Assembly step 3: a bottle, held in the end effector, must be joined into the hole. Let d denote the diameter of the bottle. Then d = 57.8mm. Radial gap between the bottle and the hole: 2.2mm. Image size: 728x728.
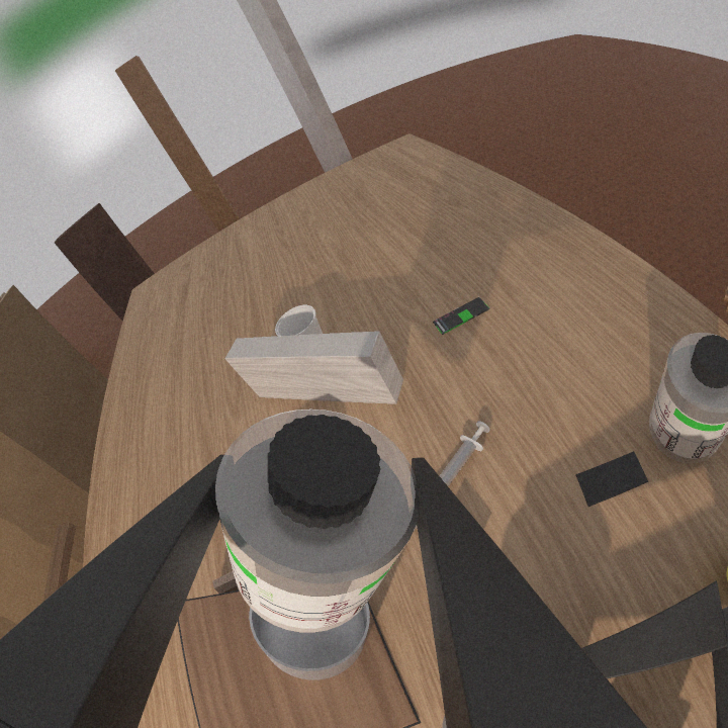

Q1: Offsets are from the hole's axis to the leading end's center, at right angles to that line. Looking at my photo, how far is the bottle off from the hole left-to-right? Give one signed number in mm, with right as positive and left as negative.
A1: +2.2 mm

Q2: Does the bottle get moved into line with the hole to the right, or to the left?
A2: left

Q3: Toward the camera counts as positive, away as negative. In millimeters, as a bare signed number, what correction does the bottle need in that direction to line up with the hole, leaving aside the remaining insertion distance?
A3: 1.6

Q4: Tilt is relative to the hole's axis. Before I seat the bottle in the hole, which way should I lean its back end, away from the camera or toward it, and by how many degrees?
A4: Away from the camera, by 3.4 degrees.

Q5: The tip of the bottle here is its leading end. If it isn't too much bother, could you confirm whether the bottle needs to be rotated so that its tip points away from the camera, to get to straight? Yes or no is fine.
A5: No

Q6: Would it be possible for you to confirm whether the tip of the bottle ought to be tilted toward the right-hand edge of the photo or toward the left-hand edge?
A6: It ought to be tilted toward the right-hand edge.
